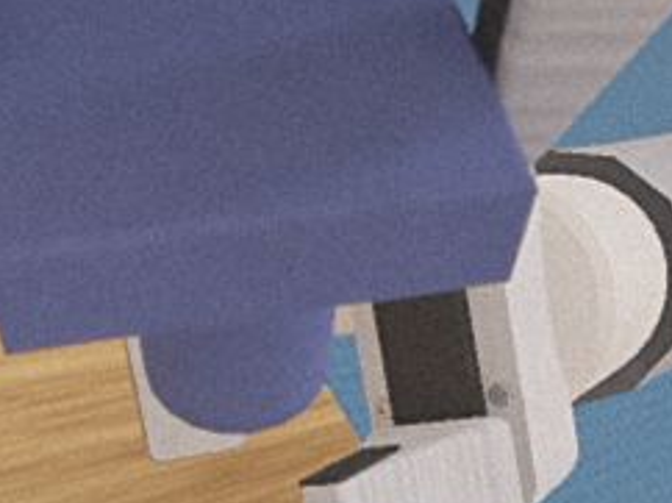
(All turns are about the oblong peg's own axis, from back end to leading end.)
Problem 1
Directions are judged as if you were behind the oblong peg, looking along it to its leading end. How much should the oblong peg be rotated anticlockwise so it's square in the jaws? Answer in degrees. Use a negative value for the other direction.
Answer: -10
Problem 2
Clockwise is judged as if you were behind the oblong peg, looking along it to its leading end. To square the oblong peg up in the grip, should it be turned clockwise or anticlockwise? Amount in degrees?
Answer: Clockwise, 10°
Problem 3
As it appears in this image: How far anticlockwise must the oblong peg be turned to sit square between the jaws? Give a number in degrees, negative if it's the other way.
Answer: -10
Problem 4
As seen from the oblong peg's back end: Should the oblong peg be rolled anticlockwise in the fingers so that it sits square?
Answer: No
